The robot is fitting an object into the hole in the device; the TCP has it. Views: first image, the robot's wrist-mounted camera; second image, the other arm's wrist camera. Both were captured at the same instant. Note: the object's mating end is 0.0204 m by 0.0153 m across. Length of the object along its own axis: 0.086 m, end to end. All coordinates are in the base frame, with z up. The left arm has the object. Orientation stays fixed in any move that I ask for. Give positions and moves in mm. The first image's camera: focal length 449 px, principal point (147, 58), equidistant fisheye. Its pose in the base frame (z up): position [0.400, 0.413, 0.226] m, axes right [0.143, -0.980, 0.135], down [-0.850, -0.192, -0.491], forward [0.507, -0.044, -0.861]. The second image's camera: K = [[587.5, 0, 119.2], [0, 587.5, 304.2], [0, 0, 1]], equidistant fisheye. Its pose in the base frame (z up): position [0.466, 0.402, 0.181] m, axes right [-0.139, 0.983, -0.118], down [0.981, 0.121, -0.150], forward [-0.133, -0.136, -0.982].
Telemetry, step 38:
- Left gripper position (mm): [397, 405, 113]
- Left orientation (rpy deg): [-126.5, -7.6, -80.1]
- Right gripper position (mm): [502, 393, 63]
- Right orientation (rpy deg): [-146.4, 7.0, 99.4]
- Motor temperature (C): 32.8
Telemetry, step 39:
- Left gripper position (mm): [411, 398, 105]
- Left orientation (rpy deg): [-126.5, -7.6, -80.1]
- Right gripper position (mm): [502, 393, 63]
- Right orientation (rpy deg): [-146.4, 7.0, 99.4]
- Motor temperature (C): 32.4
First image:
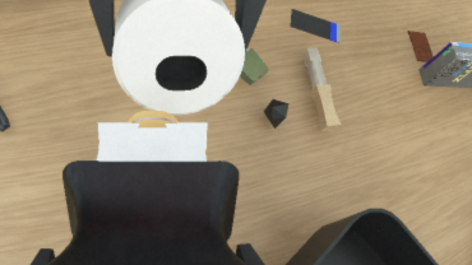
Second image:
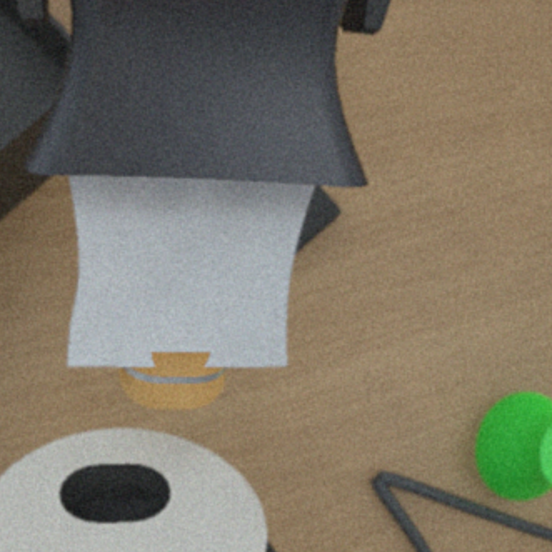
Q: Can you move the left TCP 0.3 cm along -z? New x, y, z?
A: [411, 398, 102]
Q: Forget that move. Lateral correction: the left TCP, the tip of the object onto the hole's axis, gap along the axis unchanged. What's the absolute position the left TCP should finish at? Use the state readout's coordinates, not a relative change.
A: [423, 390, 120]
